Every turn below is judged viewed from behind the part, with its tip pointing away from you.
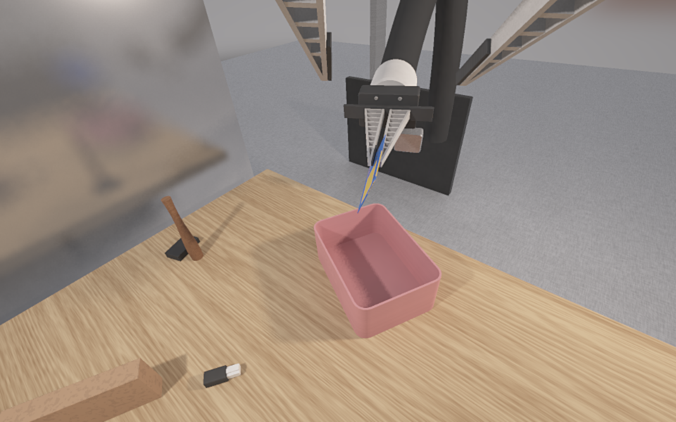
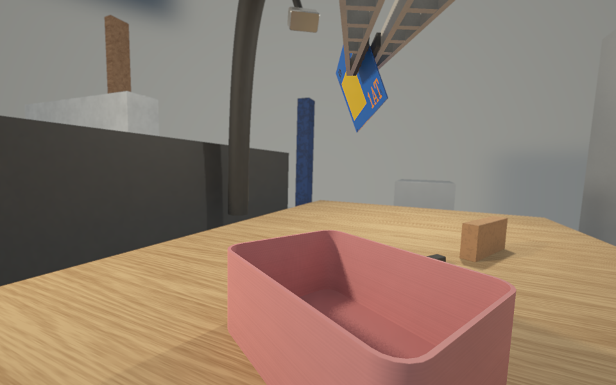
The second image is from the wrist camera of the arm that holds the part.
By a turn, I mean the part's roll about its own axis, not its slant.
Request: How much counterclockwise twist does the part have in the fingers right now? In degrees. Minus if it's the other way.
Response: 21
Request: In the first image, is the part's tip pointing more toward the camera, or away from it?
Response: toward
